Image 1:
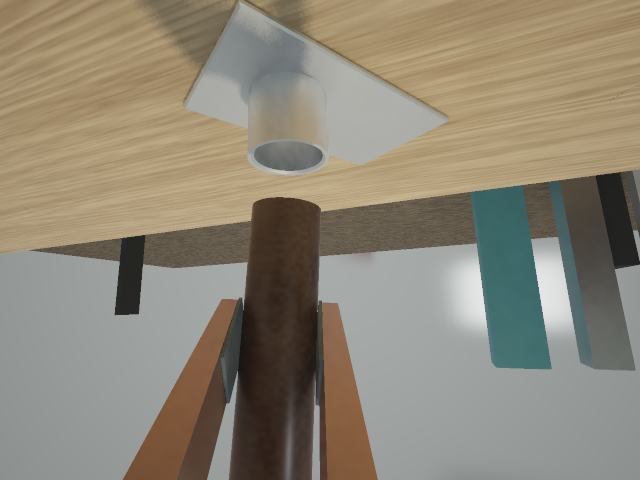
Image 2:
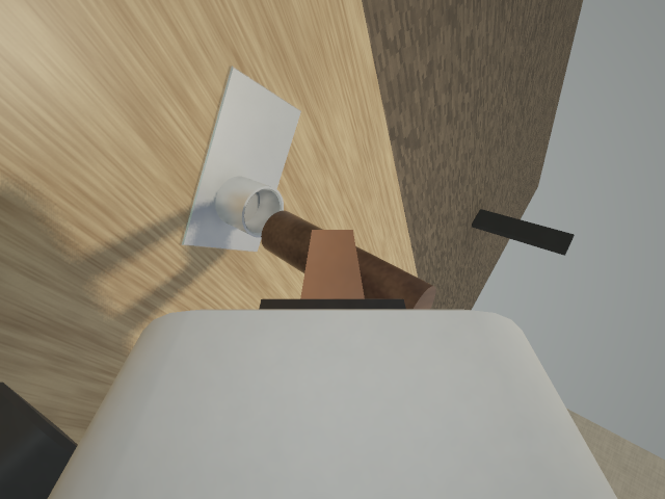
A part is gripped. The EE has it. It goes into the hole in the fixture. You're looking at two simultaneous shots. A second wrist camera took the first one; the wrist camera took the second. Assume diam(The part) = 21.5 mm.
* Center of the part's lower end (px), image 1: [287, 209]
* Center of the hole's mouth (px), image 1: [288, 159]
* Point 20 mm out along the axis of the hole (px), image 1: [289, 214]
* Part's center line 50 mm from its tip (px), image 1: [276, 380]
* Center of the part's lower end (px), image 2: [278, 231]
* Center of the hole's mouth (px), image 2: [264, 212]
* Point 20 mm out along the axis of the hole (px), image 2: [289, 223]
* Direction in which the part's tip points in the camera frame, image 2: [-0.74, -0.40, 0.53]
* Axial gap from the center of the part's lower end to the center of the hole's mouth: 20.7 mm
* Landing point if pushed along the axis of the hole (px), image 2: [252, 219]
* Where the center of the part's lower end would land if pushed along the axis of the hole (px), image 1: [286, 148]

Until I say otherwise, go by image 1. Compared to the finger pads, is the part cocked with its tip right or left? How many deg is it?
0 degrees

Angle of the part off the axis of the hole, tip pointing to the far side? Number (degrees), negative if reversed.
1

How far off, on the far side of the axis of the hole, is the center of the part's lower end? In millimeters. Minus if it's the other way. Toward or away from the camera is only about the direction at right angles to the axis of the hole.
-8.2

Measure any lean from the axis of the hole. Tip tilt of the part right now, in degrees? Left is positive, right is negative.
-4°

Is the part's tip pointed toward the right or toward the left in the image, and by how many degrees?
Toward the right, 4°

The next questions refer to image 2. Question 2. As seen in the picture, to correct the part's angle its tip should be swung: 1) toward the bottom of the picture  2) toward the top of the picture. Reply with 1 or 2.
1

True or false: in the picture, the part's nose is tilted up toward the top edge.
True
